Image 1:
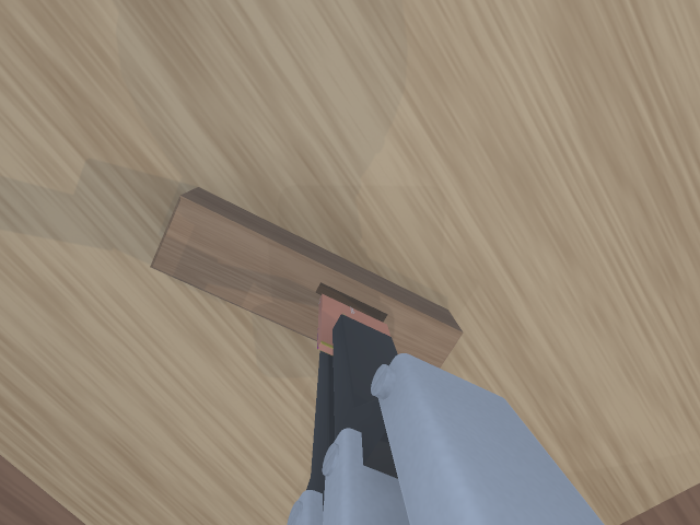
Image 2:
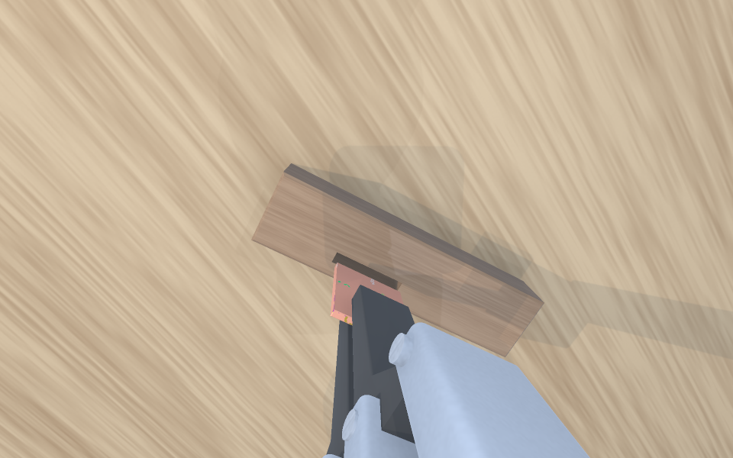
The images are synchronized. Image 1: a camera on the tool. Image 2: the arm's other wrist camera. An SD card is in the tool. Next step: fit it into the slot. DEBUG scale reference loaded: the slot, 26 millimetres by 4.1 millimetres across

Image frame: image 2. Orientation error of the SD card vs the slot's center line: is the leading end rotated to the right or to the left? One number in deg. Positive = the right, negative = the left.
0.1
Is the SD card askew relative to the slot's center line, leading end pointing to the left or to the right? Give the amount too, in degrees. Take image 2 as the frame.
Right, 0.1°
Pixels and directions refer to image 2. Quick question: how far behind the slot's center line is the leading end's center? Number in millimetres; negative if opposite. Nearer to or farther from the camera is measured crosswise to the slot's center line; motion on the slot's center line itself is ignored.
-0.2
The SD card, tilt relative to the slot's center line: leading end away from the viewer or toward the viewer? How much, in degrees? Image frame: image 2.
Toward, 0.1°
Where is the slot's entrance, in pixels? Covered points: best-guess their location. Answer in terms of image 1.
(352, 303)
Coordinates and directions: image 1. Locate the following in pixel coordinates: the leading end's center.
(353, 311)
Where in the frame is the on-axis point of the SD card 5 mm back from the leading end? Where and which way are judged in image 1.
(354, 318)
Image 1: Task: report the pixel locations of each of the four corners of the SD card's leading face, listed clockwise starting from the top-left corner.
(322, 293), (387, 324), (383, 329), (319, 299)
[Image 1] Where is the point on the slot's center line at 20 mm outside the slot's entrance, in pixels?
(355, 331)
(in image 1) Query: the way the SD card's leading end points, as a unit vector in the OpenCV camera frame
[-0.05, -0.29, 0.95]
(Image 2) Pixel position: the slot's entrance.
(367, 272)
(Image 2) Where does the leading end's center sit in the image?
(367, 279)
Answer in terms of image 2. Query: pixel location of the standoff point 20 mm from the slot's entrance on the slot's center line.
(370, 299)
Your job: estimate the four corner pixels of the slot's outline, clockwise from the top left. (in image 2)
(337, 252), (402, 283), (396, 292), (331, 261)
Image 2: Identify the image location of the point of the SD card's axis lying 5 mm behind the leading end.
(368, 286)
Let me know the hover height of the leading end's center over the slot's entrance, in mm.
6.2 mm
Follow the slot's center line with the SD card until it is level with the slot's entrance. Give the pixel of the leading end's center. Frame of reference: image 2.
(366, 272)
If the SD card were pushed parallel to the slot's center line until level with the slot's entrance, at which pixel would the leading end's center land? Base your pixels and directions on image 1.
(352, 304)
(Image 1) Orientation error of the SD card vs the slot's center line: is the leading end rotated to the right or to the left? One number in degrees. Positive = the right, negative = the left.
-0.1
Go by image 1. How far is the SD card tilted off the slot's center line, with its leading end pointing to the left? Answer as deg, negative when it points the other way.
0.1
